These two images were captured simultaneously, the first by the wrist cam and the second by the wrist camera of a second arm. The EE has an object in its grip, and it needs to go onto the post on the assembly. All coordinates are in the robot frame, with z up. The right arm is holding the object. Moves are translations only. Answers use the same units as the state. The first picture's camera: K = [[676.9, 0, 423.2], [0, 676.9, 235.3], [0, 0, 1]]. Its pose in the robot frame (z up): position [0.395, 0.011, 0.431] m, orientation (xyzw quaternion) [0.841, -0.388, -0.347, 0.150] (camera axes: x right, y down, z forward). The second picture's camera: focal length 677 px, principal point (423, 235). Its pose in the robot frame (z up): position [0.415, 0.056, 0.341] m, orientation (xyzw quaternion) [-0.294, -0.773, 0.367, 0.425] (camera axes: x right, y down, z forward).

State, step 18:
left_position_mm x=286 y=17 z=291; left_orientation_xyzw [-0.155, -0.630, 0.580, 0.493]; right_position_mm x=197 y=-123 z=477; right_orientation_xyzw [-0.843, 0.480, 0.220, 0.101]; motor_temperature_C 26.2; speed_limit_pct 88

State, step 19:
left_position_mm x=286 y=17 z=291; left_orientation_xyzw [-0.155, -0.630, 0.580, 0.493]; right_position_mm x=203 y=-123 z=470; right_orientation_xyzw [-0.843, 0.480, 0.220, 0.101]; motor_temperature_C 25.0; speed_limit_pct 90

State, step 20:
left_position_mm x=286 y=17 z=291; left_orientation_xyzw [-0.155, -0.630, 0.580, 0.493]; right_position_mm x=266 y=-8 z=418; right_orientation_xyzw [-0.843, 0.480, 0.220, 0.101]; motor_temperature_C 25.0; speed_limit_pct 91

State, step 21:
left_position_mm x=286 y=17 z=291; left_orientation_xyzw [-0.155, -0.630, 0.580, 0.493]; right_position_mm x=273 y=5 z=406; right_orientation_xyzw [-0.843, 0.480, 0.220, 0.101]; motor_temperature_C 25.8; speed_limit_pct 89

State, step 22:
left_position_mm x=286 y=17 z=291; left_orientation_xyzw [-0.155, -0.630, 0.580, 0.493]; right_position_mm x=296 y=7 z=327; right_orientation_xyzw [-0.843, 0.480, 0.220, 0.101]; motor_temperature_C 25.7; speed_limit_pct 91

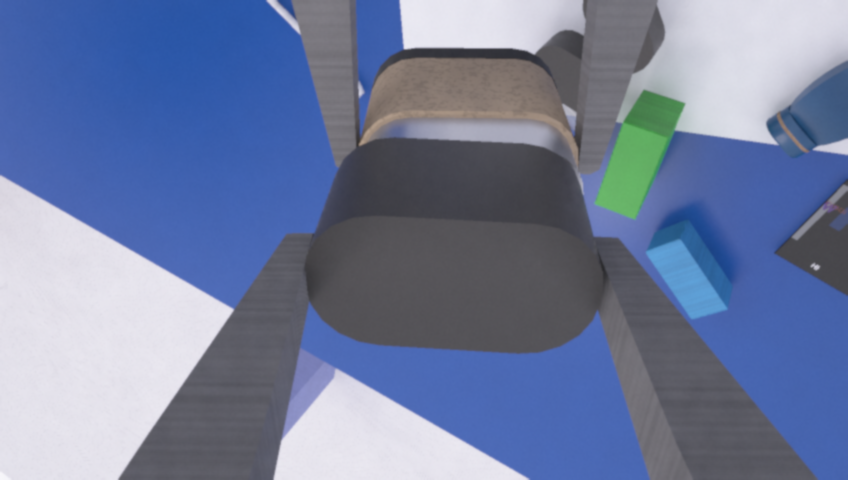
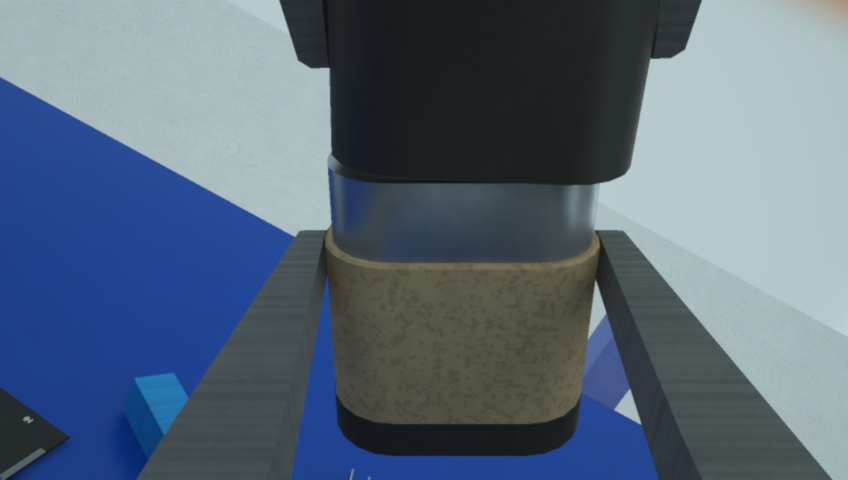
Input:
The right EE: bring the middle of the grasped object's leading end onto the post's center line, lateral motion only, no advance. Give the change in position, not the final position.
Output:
x=1 y=-3 z=-1
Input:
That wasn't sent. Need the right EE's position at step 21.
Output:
x=273 y=5 z=406
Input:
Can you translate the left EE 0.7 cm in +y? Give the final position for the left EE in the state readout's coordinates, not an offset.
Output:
x=286 y=24 z=291
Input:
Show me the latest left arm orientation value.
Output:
[-0.155, -0.630, 0.580, 0.493]
